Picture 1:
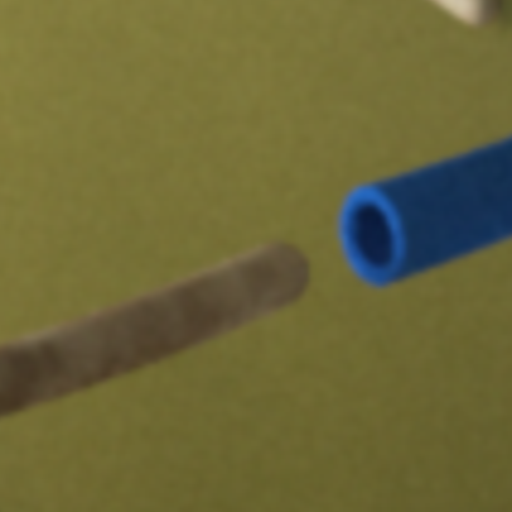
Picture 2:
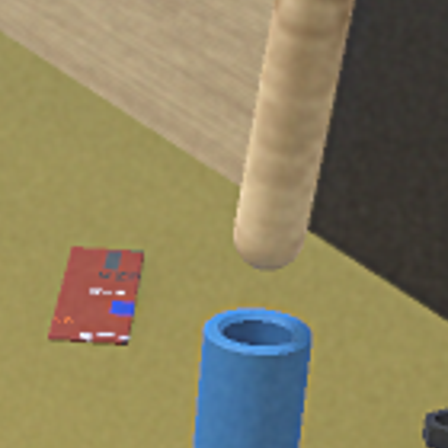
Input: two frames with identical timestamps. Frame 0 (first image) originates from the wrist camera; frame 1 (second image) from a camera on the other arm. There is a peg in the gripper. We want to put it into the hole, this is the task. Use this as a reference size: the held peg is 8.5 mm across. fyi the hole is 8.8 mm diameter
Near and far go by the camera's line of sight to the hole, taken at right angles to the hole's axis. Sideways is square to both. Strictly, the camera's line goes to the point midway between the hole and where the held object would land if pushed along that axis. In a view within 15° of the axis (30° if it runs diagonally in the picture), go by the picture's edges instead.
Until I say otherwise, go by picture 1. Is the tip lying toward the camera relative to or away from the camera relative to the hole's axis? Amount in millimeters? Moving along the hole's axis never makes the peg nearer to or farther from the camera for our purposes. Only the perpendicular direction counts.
1.6 mm away
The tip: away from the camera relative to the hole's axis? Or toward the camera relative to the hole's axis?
away
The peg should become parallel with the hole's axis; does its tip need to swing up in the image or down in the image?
down
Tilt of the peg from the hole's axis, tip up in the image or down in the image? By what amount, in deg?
8° up
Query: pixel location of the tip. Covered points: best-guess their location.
x=304, y=262
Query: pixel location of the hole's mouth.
x=369, y=237
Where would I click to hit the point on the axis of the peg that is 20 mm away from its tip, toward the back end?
x=156, y=325
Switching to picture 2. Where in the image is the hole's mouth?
x=258, y=329
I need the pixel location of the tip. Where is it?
x=263, y=264
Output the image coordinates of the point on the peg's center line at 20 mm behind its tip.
x=293, y=109
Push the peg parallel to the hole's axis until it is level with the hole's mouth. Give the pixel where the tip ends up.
x=256, y=334
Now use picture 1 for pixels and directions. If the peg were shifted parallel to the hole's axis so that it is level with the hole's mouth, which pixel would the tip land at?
x=363, y=243
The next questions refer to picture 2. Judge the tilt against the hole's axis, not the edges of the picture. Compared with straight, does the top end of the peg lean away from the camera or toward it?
toward
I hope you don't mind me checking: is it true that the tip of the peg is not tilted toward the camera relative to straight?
Yes
